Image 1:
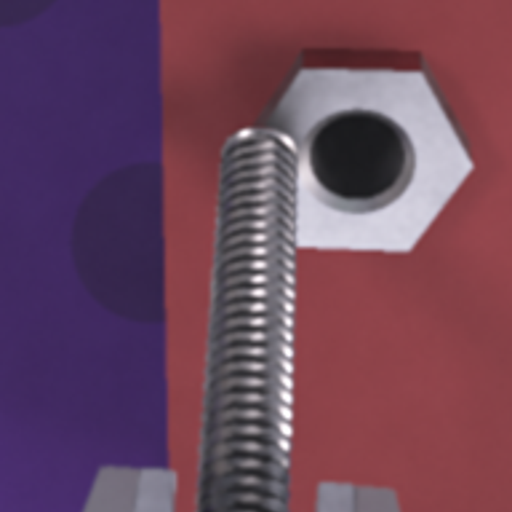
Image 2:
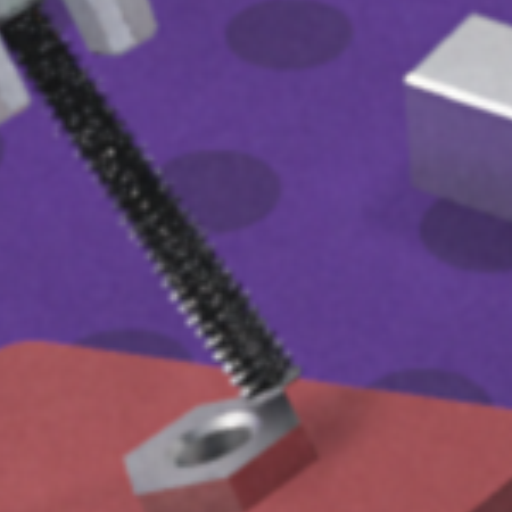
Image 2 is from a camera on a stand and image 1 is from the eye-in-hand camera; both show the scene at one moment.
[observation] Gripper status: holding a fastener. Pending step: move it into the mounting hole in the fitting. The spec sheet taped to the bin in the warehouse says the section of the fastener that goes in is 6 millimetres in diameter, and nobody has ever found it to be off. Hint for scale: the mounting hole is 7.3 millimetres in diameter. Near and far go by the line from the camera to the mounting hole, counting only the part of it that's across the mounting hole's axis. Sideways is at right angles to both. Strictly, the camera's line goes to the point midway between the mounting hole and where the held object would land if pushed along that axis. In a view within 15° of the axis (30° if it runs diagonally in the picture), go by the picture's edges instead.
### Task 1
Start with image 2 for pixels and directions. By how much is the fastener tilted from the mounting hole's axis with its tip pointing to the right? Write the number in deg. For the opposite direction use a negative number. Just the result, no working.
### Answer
9
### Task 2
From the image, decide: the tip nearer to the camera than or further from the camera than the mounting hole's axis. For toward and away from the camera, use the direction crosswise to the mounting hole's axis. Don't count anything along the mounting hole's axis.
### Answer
further
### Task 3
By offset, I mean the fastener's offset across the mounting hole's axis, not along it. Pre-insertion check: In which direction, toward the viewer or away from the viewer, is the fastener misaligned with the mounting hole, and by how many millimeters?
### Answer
Away from the viewer, 2.8 mm
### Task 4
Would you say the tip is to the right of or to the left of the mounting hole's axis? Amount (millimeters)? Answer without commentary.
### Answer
right, 6.8 mm
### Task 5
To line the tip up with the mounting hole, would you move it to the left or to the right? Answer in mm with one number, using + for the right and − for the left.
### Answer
-6.8
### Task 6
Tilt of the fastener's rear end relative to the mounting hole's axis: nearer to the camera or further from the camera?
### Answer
further
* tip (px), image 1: (259, 153)
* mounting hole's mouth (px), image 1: (356, 162)
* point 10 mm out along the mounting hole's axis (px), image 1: (355, 227)
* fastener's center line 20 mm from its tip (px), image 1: (249, 357)
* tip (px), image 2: (275, 389)
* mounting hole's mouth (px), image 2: (211, 440)
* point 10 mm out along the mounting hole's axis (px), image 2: (164, 343)
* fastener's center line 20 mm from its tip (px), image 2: (144, 200)
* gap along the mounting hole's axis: 0.9 mm
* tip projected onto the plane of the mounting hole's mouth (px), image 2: (279, 397)
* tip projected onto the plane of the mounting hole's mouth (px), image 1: (260, 148)
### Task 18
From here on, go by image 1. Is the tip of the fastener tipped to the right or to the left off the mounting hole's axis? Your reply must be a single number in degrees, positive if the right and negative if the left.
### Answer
-2
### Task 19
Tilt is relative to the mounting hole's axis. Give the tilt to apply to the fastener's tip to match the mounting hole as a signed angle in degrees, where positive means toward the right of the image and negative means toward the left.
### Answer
+2°
